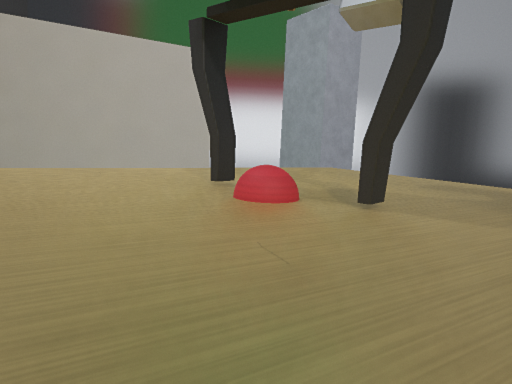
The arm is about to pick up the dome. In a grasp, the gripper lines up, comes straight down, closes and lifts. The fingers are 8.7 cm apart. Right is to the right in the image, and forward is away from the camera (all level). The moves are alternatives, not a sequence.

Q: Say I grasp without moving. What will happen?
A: A finger catches its edge, and pushes it aside.

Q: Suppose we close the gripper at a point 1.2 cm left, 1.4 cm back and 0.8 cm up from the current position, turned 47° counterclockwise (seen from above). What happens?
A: It slips out of the fingers as they lift.

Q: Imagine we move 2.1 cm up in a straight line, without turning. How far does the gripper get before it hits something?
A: All the way

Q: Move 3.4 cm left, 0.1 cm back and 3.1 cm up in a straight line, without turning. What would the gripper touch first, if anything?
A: Nothing
